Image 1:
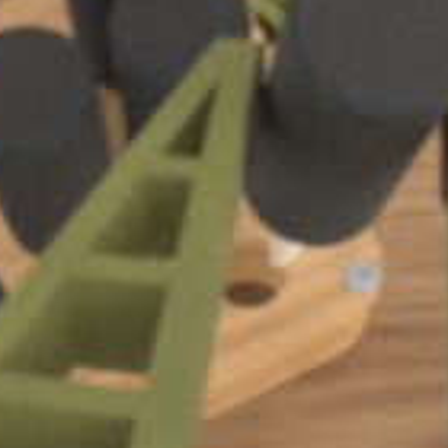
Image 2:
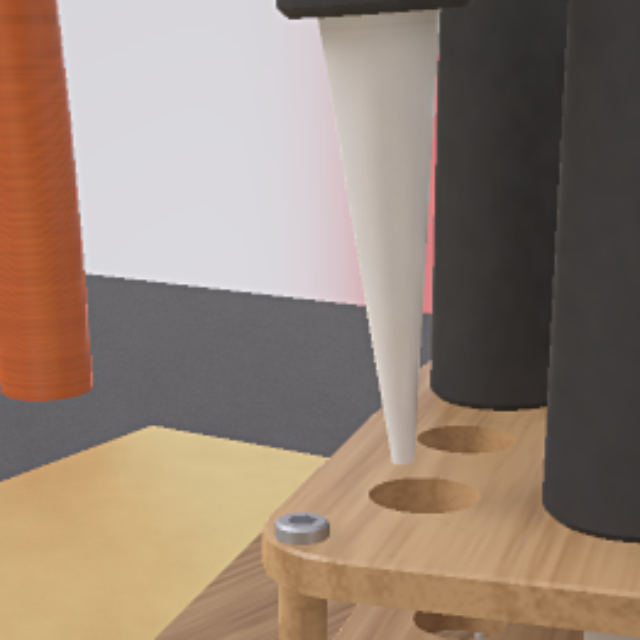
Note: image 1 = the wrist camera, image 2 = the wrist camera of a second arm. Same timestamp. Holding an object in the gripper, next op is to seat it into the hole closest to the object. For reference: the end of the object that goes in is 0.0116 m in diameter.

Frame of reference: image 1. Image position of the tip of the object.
(277, 260)
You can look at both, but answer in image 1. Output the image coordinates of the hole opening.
(248, 272)
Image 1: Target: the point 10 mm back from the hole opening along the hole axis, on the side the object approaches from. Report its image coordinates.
(249, 256)
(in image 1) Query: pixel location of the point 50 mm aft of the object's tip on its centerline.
(319, 167)
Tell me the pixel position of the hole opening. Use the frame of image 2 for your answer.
(424, 494)
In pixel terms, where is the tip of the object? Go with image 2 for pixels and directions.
(403, 460)
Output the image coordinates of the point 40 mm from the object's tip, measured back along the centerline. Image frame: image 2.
(381, 68)
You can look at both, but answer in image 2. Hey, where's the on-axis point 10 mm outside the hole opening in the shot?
(426, 407)
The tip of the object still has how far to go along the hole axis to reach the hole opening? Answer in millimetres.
5 mm
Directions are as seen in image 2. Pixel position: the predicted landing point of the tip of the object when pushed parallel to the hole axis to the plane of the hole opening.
(402, 506)
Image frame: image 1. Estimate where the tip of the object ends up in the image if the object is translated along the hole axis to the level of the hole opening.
(276, 268)
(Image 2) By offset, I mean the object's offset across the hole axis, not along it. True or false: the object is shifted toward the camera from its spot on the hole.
True
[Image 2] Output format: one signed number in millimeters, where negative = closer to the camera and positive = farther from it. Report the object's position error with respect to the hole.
-4
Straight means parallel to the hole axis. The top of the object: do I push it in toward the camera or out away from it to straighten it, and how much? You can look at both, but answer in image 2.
Out away from the camera, 2 degrees
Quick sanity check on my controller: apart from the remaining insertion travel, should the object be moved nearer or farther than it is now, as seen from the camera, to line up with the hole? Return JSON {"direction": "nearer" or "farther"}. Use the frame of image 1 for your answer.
{"direction": "nearer"}
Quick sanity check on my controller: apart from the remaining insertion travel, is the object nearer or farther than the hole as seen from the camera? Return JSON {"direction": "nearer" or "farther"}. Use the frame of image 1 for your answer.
{"direction": "farther"}
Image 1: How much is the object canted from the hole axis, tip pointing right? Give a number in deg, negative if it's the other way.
-4
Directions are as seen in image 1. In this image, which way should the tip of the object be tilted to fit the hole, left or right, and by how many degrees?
Right, 4 degrees
